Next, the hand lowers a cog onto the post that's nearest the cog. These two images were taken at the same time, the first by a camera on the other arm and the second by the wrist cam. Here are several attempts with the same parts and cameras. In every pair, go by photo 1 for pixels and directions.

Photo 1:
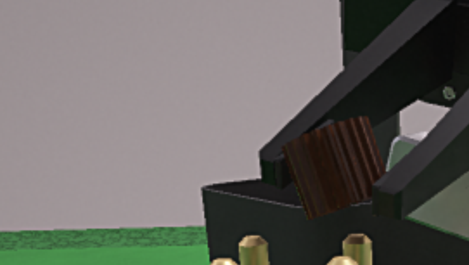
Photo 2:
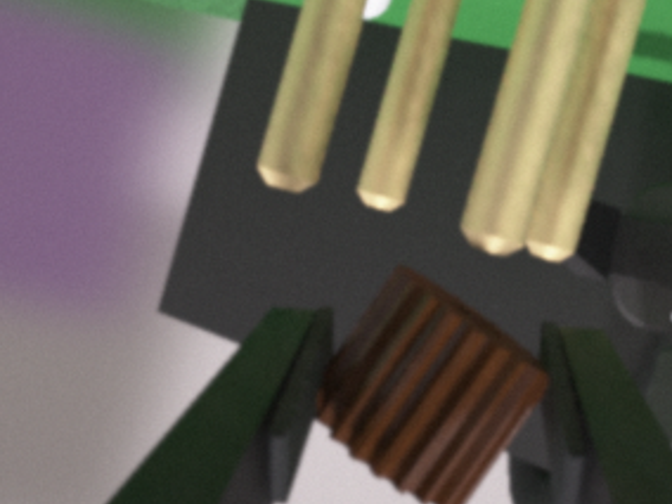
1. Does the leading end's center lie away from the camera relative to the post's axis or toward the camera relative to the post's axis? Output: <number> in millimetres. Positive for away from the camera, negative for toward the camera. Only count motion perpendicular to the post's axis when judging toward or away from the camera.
-4.8
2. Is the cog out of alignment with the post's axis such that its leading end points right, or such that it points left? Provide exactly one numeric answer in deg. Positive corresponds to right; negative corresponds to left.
17

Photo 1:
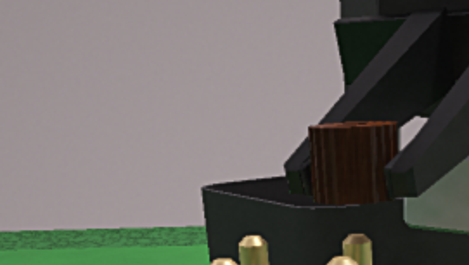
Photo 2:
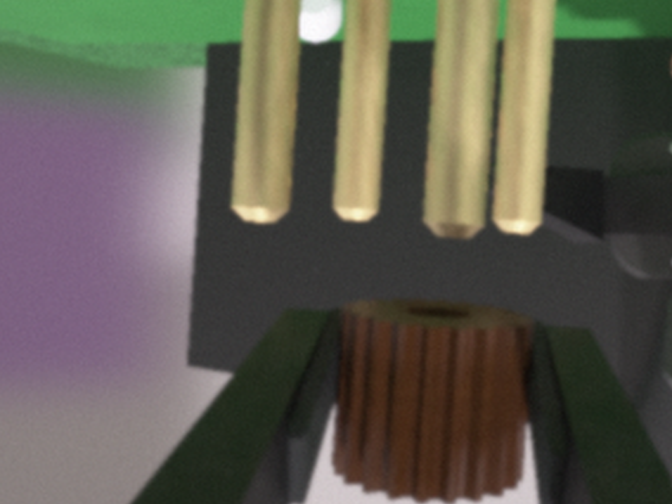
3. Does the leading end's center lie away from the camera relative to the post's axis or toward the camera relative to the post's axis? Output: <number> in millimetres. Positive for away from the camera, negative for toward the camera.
3.6
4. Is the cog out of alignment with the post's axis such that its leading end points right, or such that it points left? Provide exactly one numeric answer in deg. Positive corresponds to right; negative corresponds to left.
0

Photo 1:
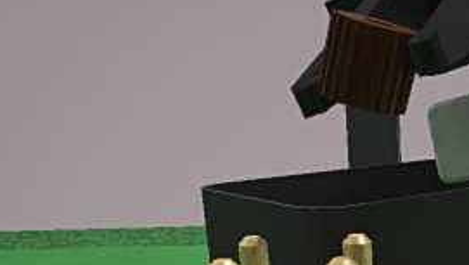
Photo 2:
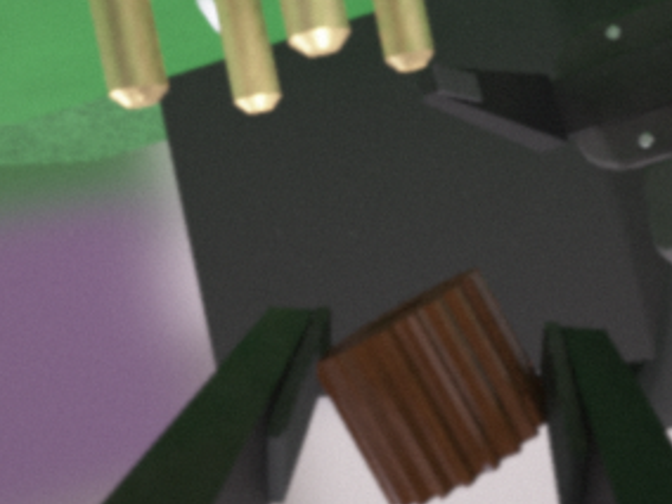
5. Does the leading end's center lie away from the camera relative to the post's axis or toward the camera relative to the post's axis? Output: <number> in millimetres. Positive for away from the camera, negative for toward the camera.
0.8
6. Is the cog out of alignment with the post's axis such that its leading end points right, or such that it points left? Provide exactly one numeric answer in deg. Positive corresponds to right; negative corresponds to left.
-16
